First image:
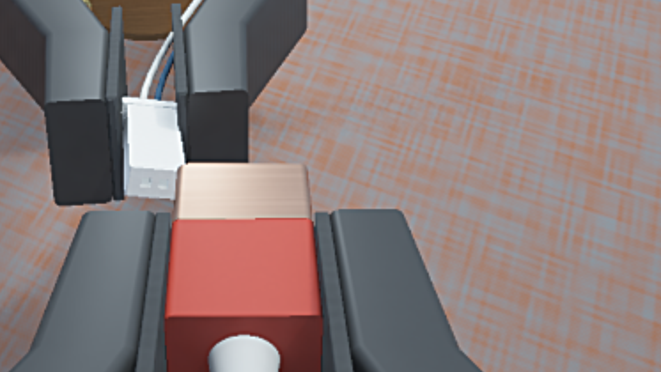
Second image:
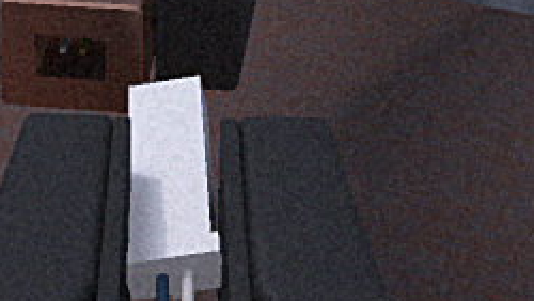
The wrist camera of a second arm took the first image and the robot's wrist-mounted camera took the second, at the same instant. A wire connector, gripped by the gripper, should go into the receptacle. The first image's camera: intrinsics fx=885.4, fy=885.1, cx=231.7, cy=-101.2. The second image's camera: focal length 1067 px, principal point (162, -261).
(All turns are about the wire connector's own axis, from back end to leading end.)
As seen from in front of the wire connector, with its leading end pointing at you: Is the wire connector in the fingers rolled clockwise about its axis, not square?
yes
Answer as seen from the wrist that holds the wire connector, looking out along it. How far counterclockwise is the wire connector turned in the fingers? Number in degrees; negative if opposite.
11
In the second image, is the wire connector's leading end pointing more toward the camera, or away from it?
away
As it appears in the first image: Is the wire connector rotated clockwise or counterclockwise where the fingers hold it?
clockwise
